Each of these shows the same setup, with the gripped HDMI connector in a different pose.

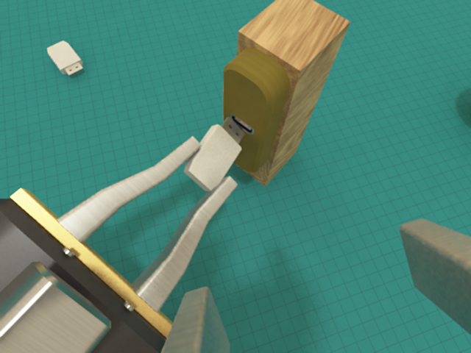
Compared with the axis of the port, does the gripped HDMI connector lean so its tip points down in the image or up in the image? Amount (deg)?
up, 10°
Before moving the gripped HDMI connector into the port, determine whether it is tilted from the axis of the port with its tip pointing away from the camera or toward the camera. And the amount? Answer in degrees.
away, 4°
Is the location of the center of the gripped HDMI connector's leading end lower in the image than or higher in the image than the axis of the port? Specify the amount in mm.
higher, 2.3 mm
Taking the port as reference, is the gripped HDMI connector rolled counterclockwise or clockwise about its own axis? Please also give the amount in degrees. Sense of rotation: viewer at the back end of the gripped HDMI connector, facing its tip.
clockwise, 40°
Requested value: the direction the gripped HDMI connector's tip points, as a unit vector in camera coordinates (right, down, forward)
[0.49, -0.78, 0.39]

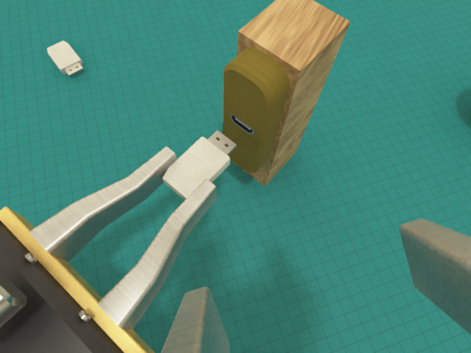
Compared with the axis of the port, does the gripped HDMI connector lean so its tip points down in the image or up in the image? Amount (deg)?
0°
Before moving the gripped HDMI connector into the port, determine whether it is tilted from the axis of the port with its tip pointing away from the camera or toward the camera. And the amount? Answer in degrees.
0°
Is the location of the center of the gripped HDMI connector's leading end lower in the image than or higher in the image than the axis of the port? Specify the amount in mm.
0.0 mm
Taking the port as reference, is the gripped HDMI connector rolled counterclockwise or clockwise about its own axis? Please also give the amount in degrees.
0°
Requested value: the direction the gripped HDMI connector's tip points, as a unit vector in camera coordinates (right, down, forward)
[0.65, -0.68, 0.35]

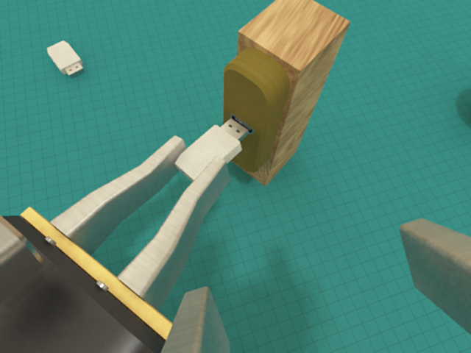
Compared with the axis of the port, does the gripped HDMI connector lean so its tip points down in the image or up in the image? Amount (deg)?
down, 3°
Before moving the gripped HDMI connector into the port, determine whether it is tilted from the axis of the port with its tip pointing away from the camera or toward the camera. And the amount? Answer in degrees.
toward, 6°
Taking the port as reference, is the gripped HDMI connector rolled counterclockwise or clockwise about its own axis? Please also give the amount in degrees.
counterclockwise, 14°
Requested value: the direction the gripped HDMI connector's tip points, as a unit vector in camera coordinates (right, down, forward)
[0.71, -0.66, 0.25]

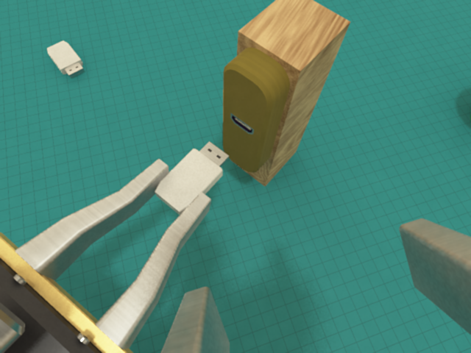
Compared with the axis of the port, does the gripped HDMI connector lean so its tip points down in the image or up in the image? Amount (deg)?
up, 1°
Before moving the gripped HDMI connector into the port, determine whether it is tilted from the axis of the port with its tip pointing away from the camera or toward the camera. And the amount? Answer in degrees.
away, 1°
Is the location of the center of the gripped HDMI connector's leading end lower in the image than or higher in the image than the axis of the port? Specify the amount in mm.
lower, 1.3 mm
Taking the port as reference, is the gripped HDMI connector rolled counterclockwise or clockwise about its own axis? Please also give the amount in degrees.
0°
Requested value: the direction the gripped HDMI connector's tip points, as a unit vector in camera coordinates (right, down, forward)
[0.63, -0.69, 0.36]

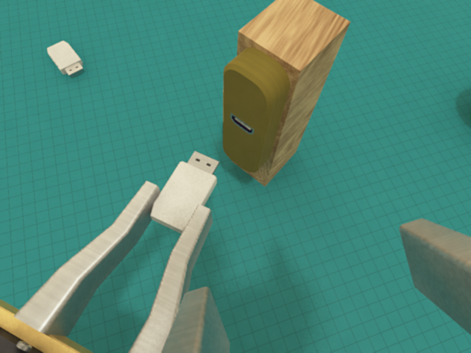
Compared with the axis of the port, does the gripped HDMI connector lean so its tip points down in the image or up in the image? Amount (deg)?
up, 13°
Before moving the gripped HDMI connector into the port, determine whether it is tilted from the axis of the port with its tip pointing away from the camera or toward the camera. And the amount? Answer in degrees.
away, 8°
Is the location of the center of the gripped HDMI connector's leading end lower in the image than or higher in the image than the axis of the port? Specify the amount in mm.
higher, 0.3 mm
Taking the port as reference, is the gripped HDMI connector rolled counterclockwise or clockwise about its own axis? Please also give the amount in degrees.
0°
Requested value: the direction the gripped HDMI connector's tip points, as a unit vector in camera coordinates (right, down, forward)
[0.42, -0.79, 0.44]
